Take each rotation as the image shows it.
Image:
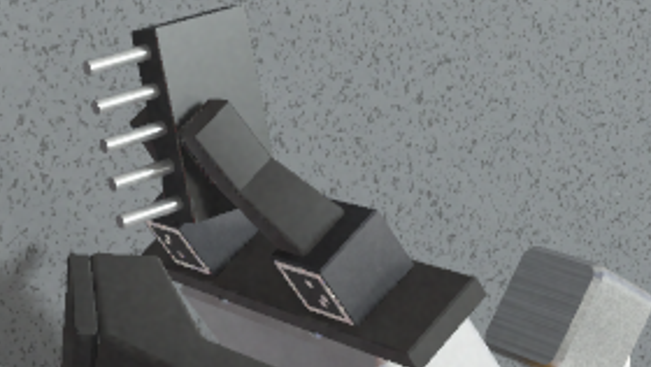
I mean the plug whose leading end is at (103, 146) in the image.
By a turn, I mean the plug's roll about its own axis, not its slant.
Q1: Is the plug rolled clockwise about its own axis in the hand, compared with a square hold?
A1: No
